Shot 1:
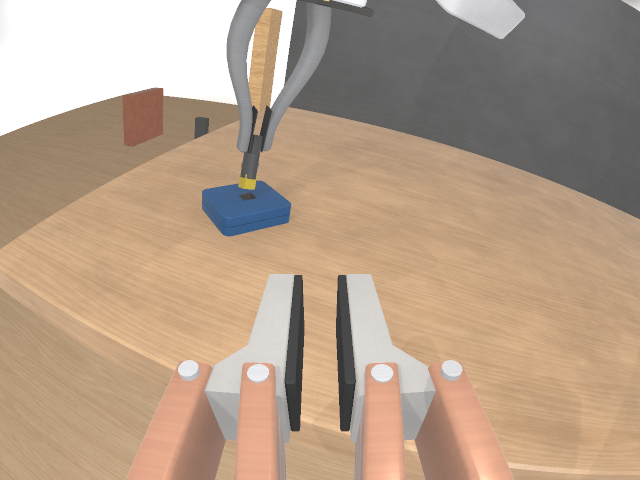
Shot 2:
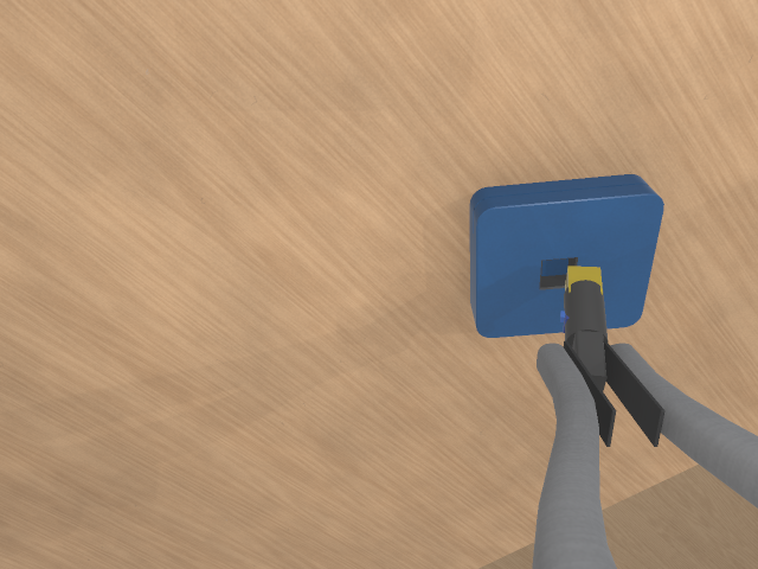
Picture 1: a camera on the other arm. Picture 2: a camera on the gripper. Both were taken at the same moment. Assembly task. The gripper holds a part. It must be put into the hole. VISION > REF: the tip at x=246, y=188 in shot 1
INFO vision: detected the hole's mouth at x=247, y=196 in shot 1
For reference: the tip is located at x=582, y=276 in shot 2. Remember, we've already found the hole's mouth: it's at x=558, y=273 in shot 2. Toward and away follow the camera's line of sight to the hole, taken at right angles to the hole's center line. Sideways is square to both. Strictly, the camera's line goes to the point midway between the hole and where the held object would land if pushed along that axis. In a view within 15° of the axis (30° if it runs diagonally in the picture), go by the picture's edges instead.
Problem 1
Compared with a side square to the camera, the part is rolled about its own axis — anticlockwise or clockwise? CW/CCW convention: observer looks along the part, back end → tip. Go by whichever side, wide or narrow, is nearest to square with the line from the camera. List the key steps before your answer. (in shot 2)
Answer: Across its tip, its midline runs from x=567, y=276 to x=597, y=277
Square to the camera, that would run from x=567, y=277 to x=597, y=275
So it's rolled about 9° clockwise
Answer: Clockwise

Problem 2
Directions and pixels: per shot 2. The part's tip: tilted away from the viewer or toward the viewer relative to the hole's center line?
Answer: Toward

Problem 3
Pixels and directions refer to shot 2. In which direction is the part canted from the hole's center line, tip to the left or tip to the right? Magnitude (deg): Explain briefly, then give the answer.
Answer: Tip at x=582, y=276
30 mm back along its center line: x=586, y=351
If it were straight, that would be at x=614, y=334
The difference has a component of 32.4 px to the left
At about 3.64 px/mm, that's 32.4 / 3.64 = 8.9 mm
Its back end leans asin(8.9 / 30) = 17° that way, so its tip points to the right
Answer: 17° right

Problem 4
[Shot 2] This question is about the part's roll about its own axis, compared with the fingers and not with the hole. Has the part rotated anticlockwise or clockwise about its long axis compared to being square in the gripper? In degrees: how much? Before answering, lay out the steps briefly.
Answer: Across its tip, its midline runs from x=567, y=276 to x=597, y=277
Square in the fingers, that would run from x=567, y=274 to x=597, y=278
So it's rolled about 8° anticlockwise
Answer: 8° anticlockwise

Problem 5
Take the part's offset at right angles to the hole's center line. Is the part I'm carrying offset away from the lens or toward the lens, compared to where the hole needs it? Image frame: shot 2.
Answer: It's offset toward the lens.

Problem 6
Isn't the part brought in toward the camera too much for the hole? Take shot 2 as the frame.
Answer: Yes
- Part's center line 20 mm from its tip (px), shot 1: x=250, y=163
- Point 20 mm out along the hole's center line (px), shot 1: x=249, y=174
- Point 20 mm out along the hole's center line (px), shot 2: x=575, y=308
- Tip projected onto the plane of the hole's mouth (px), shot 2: x=572, y=259
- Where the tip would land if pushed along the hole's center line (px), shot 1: x=245, y=199

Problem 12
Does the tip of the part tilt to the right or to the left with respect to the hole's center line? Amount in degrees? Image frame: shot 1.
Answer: 5° left

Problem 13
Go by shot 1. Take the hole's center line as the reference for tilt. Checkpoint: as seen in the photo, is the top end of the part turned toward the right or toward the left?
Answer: right
